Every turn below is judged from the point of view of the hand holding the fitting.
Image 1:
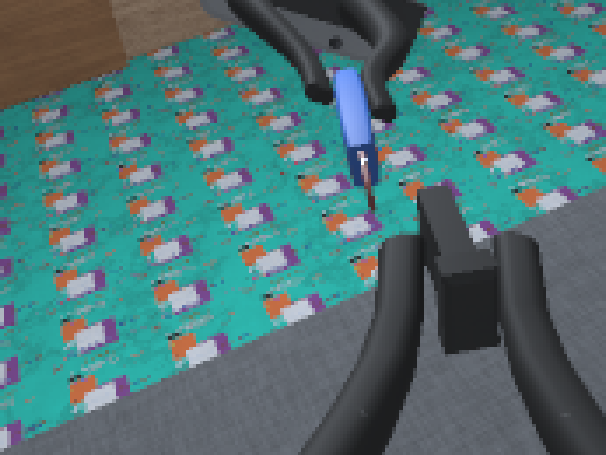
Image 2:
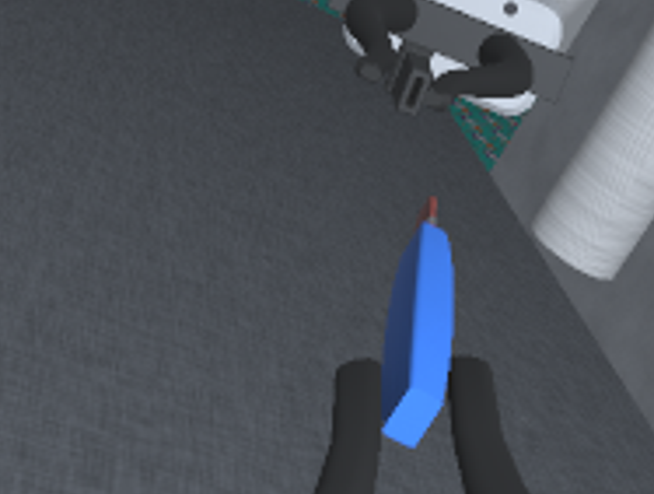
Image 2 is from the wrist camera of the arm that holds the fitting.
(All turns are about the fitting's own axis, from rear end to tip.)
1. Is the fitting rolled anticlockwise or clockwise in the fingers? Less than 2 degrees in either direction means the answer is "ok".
clockwise
